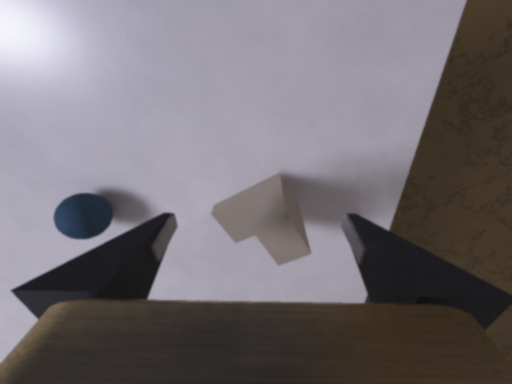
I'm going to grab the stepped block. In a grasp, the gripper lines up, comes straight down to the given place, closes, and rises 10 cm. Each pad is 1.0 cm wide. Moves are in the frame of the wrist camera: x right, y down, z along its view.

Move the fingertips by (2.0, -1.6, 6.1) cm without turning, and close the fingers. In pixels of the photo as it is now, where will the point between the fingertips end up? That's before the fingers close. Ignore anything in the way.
(280, 192)

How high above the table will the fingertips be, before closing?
4.3 cm

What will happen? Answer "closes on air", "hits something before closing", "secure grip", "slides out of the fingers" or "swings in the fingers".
slides out of the fingers

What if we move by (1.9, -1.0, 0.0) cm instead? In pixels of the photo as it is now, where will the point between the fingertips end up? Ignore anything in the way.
(291, 202)

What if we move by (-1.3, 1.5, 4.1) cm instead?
(240, 231)

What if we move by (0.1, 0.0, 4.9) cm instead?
(259, 212)

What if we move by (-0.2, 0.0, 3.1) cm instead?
(255, 214)
